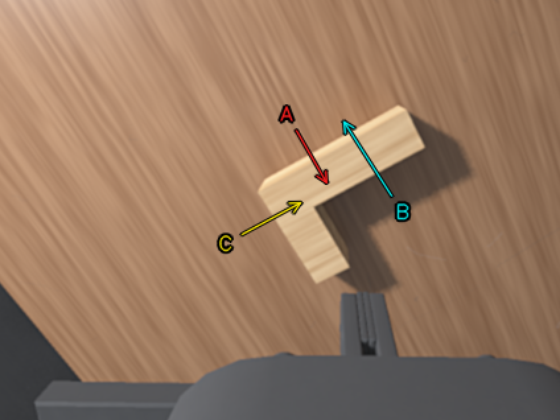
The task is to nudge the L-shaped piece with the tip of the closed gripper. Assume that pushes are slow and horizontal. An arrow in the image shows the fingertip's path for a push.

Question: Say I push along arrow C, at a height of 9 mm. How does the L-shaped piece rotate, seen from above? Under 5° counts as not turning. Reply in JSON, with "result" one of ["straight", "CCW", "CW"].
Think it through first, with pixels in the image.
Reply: The push goes from [241, 234] to [300, 202].
In the image, it goes mostly right.
The center of mass is at [331, 188].
The push's line passes through the center of mass.
Pushing right, through the center of mass, slides it with almost no turn.
Answer: {"result": "straight"}
